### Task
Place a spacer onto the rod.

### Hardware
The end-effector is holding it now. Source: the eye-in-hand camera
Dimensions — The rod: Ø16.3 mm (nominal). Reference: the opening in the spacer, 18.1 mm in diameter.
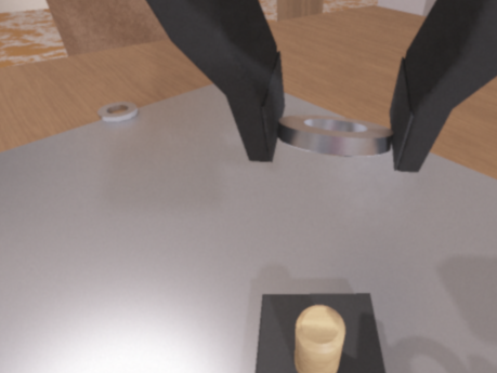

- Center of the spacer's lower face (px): [333, 141]
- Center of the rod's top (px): [320, 325]
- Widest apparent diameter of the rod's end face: 38 px
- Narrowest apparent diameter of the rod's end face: 36 px
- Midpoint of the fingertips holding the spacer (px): [334, 135]
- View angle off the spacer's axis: 78 degrees
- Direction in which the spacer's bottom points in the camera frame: [-0.10, 0.95, 0.31]

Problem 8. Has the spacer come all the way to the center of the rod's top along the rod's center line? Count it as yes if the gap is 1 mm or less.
No
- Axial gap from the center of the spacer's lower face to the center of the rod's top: 55.2 mm
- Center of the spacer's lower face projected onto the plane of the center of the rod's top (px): [322, 262]

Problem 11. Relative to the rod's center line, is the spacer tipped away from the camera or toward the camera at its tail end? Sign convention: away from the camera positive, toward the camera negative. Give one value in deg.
19

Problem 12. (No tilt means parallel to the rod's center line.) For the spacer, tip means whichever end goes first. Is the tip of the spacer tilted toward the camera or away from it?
toward

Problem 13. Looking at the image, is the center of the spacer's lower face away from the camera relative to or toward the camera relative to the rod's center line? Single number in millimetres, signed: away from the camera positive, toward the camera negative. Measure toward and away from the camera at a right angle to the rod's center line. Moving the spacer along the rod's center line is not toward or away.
25.0

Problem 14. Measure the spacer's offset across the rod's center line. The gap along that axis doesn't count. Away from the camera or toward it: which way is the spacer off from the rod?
away
